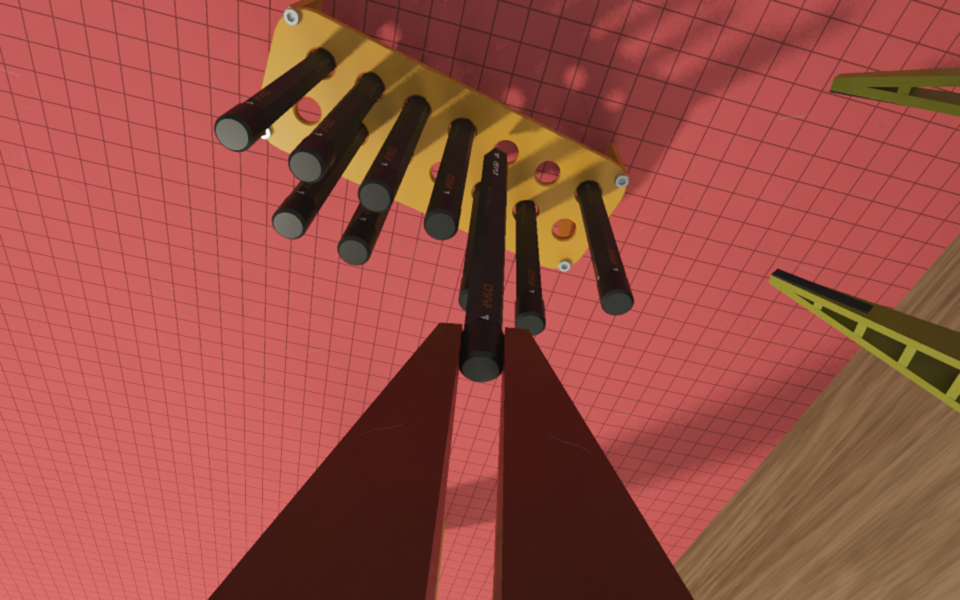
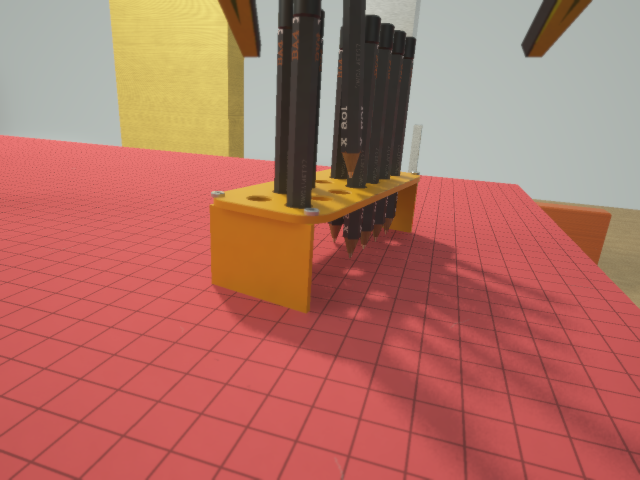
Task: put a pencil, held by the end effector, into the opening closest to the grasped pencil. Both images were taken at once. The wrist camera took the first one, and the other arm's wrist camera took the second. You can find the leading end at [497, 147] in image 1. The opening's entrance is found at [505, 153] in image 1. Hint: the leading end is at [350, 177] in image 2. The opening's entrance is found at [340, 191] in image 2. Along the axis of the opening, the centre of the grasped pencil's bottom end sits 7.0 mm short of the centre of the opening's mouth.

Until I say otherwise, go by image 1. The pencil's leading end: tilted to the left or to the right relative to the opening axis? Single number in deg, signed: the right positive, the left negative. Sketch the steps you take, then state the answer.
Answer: Leading end at [497, 147]
50 mm back along its center line: [492, 205]
If it were straight, that would be at [493, 197]
The difference has a component of 0.5 px to the left
At about 2.85 px/mm, that's 0.5 / 2.85 = 0.2 mm
Its tail end leans asin(0.2 / 50) = 0° that way
Final answer: 0

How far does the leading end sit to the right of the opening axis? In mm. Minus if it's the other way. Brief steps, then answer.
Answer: Leading end at [497, 147], opening at [505, 153]
Gap along the axis ≈ 7.0 mm
Pushed straight in, it lands at [497, 141]
Its miss has a component of 9.1 px to the left
Scale that way ≈ 2.29 px/mm
Offset = 9.1 / 2.29 = 4.0 mm
Final answer: -4.0

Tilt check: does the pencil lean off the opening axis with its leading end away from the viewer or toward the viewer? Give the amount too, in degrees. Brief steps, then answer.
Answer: Leading end at [497, 147]
50 mm back along its center line: [492, 205]
If it were straight, that would be at [493, 197]
The difference has a component of 7.8 px away from the viewer
At about 2.62 px/mm, that's 7.8 / 2.62 = 3.0 mm
Its tail end leans asin(3.0 / 50) = 3° that way, so its leading end points toward the viewer
Final answer: toward, 3 degrees

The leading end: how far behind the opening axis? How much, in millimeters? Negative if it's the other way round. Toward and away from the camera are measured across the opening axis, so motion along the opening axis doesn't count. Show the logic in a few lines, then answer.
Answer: Image 1: leading end at [497, 147], opening at [505, 153]
Image 2: leading end at [350, 177], opening at [340, 191]
Let g be the gap along the axis, d the offset away from image 1's camera, and s the offset to the right in image 1
s ≈ -4.0 mm
In image 1 it looks -2.3 mm out along the axis: 0.35 g + 0.94 d + 0.02 s = -2.3
In image 2 it looks 7.6 mm out along the axis: 0.98 g - 0.19 s = 7.6
Solving: g = 7.0 mm, d = -5.0 mm
Final answer: -5.0
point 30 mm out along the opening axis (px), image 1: [505, 180]
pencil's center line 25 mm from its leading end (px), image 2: [351, 128]
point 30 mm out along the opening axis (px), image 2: [344, 133]
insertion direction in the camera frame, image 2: [-0.05, 0.95, 0.31]
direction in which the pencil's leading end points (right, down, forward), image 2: [0.01, 0.95, 0.30]
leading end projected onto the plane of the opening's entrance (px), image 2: [349, 191]

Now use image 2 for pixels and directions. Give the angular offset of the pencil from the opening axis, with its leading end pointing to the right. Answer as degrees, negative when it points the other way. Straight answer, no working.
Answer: +3

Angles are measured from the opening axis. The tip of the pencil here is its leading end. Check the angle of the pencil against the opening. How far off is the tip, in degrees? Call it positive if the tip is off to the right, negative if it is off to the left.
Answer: +3°
